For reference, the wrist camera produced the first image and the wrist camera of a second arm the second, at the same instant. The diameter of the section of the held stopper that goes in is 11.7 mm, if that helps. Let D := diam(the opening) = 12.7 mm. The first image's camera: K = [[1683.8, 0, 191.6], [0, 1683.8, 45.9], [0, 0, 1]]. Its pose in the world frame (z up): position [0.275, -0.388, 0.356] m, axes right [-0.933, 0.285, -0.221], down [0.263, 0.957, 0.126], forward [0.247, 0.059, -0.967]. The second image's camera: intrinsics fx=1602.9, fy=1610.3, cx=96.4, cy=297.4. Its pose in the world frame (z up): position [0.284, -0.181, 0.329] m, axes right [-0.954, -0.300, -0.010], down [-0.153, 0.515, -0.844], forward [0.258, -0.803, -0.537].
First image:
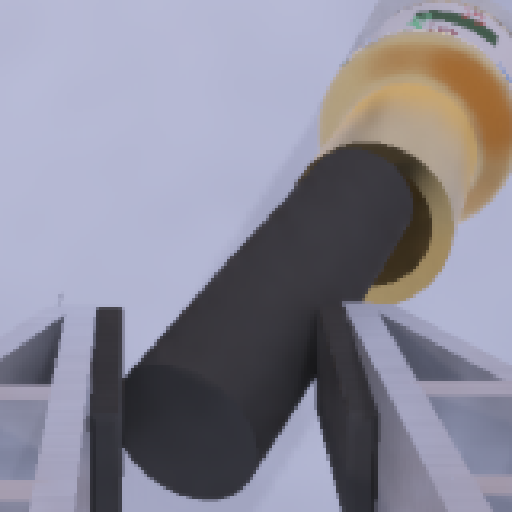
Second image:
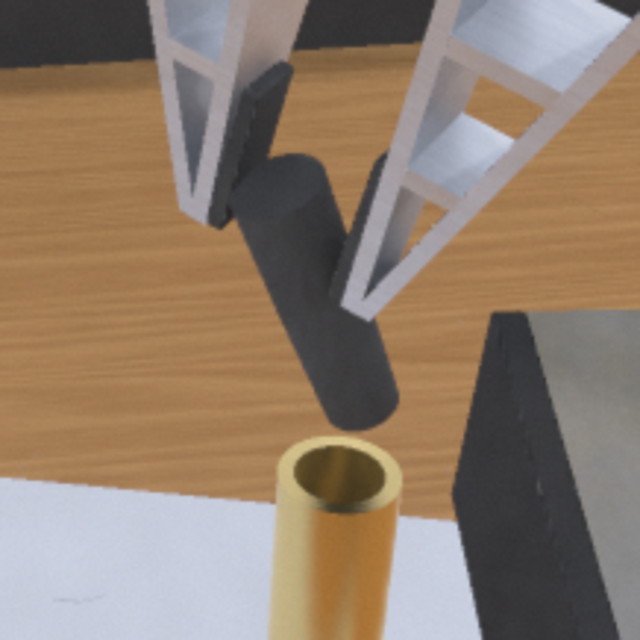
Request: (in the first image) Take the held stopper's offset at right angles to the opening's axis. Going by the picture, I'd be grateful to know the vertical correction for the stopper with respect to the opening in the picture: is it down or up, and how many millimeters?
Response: Down, 4.8 mm

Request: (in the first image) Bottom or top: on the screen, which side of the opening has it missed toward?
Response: top
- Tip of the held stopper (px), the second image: (362, 403)
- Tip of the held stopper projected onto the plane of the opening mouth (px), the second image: (357, 456)
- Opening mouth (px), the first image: (369, 224)
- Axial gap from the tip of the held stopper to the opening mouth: 9.0 mm
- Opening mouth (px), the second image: (339, 473)
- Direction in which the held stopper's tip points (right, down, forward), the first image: [0.43, -0.40, 0.81]
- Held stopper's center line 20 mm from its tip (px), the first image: (278, 306)
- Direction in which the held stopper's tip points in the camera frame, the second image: [0.37, 0.72, 0.59]

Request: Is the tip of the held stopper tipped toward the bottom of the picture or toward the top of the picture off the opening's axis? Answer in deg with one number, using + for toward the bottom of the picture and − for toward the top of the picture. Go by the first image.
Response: -17
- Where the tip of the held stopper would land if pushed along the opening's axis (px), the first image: (372, 178)
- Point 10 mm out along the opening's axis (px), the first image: (356, 248)
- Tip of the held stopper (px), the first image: (360, 197)
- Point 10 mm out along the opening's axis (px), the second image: (345, 414)

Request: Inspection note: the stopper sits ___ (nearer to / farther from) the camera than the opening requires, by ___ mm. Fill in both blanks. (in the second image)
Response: Farther from, 4.3 mm

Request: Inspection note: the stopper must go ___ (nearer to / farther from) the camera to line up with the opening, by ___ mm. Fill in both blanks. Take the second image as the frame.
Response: Nearer to, 4.3 mm
